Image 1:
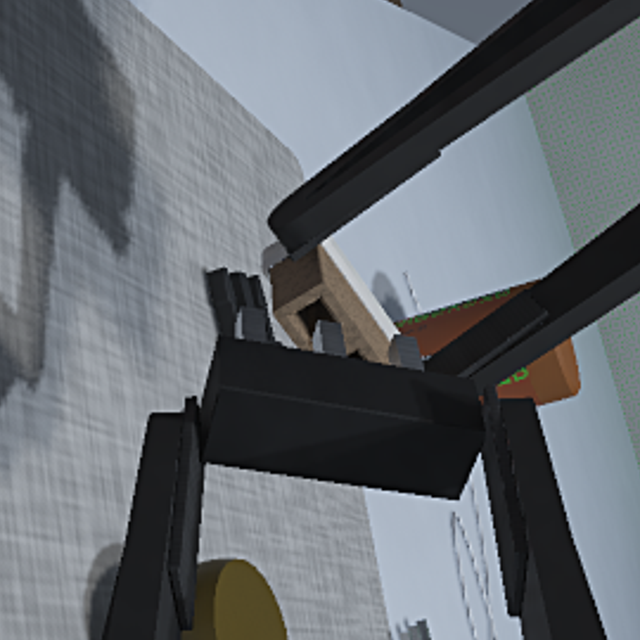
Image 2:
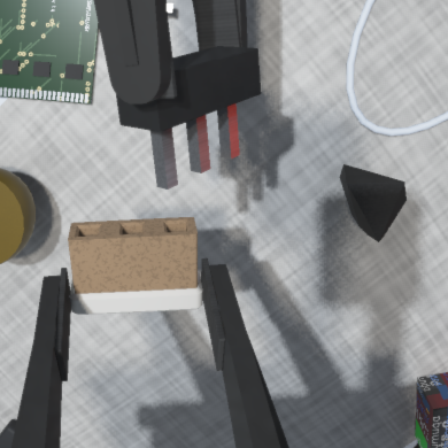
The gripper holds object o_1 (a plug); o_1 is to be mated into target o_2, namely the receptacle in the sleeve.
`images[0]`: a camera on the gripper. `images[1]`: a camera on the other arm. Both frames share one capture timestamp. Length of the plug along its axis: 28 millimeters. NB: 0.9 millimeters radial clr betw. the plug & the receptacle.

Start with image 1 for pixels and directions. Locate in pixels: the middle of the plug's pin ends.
(326, 331)

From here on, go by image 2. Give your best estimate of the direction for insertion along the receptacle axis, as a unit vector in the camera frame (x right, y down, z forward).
[0.04, 0.87, 0.49]

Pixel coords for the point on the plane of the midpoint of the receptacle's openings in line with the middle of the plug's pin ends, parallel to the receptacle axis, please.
(200, 233)

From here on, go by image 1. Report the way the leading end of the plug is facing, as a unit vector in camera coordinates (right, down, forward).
[-0.10, -0.57, 0.81]

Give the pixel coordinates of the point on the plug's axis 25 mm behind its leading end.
(342, 432)

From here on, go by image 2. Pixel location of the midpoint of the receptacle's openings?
(132, 228)

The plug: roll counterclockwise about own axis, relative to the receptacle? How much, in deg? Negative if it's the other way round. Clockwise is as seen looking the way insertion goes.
+42.9

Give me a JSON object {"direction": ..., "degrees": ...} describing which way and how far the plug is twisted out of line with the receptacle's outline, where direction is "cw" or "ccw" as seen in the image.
{"direction": "ccw", "degrees": 42.9}

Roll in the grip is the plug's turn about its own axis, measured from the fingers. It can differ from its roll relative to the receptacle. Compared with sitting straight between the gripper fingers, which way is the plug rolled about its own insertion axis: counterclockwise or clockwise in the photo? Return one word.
clockwise

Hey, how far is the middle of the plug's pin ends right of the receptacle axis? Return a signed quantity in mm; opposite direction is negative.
+18.2

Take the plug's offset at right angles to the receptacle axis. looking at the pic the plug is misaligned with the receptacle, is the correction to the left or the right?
to the left

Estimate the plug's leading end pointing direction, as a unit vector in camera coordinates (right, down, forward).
[0.12, 0.88, 0.46]

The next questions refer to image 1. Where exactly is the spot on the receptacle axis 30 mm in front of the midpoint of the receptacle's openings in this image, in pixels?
(370, 471)

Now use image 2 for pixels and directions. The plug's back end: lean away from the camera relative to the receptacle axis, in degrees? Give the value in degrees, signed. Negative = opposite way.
+1.7

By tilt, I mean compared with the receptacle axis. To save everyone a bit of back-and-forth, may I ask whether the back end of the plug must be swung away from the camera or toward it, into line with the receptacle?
Toward

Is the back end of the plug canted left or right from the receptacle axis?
Left

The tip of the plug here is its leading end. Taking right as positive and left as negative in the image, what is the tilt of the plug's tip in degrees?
4.4°

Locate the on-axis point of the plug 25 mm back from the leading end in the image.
(191, 72)

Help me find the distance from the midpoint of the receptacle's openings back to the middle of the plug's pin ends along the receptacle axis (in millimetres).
17.9 mm

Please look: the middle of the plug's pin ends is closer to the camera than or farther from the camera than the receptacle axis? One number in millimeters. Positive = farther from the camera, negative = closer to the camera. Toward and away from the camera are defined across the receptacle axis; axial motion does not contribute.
-3.9

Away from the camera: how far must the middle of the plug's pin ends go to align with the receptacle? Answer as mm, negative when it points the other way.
+3.9

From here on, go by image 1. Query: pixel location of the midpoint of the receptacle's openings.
(351, 371)

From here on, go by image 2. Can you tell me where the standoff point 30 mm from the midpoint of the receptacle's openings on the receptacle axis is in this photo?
(126, 121)

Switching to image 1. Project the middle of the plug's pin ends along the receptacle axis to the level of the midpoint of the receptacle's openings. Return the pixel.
(318, 279)

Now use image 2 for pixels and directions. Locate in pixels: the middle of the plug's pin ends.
(200, 170)
